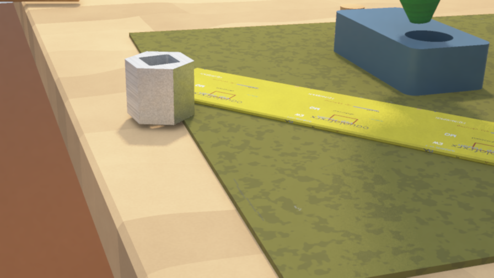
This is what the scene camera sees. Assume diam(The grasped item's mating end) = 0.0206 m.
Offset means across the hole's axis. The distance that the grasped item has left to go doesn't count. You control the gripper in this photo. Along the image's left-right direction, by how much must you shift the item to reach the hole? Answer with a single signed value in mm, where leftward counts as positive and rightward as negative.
-4.8 mm

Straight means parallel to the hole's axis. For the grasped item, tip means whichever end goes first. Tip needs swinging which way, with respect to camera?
Toward the camera.

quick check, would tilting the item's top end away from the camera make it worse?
no

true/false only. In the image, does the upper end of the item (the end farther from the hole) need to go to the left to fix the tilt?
false

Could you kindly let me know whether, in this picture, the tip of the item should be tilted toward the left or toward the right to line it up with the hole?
The tip should be tilted toward the left.

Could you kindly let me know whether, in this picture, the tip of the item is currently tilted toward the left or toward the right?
The tip is tilted toward the right.
